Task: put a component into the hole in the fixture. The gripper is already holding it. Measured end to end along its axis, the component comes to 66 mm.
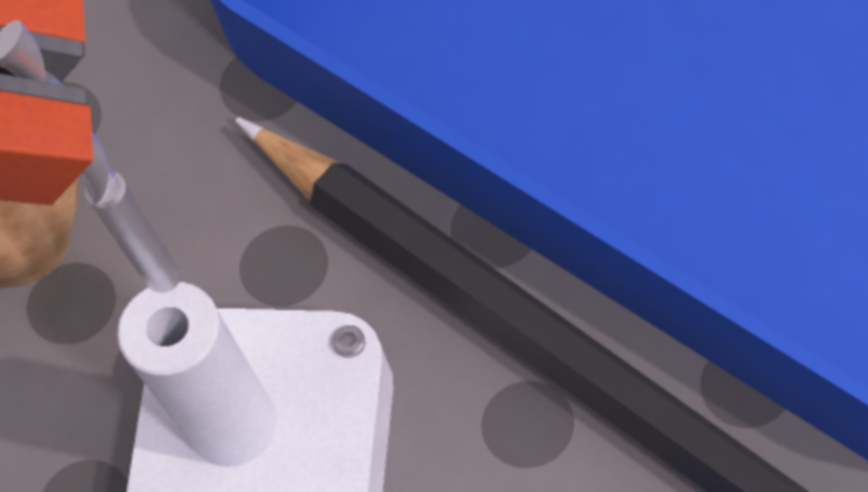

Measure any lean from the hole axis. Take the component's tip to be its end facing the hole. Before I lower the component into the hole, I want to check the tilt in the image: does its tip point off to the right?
No
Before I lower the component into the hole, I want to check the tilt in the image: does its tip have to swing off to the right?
Yes
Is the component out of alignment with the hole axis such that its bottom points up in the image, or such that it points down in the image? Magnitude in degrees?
up, 4°
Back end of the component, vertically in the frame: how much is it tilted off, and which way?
4°, down
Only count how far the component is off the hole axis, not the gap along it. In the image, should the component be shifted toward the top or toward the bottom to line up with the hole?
Toward the bottom
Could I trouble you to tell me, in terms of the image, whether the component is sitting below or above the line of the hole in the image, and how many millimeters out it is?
Above, 1.5 mm
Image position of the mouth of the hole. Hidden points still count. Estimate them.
(167, 326)
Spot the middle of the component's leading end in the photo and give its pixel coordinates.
(163, 277)
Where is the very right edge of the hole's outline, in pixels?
(189, 326)
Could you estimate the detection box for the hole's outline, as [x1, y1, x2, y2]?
[145, 306, 189, 346]
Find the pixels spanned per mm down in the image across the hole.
6.6
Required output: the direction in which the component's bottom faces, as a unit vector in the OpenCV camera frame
[0.01, 0.31, 0.95]
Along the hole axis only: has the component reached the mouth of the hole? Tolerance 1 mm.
no
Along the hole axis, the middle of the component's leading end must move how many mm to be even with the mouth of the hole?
12.9 mm
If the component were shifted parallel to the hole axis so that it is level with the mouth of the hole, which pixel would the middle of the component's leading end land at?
(188, 316)
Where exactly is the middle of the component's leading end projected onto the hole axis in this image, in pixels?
(141, 287)
